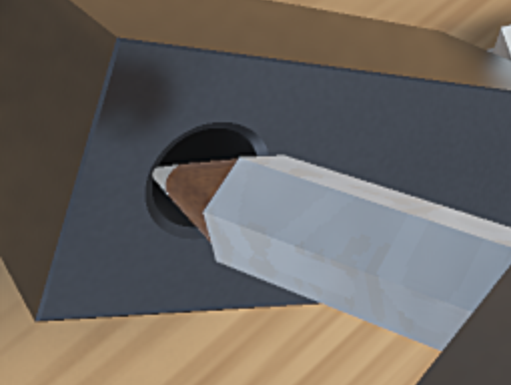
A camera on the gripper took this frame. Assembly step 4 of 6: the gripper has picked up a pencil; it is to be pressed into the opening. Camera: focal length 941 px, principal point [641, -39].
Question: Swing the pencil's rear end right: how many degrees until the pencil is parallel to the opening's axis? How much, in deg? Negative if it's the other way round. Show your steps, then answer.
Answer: Leading end at [157, 173]
30 mm back along its center line: [410, 263]
If it were straight, that would be at [295, 314]
The difference has a component of 135.0 px right
At about 13.37 px/mm, that's 135.0 / 13.37 = 10.1 mm
Its rear end leans asin(10.1 / 30) = 20° that way, so its leading end points left
=> -20

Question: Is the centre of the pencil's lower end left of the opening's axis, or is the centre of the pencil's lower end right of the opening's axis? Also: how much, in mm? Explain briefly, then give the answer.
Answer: Leading end at [157, 173], opening at [210, 180]
Gap along the axis ≈ 5.8 mm
Pushed straight in, it lands at [138, 152]
Its miss has a component of 69.1 px left
Scale that way ≈ 10.92 px/mm
Offset = 69.1 / 10.92 = 6.3 mm
=> 6.3 mm left

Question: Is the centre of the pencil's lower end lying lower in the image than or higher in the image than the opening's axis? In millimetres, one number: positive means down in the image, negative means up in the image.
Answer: -5.2
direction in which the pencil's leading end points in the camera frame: [-0.89, -0.14, 0.43]
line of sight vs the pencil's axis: 42°
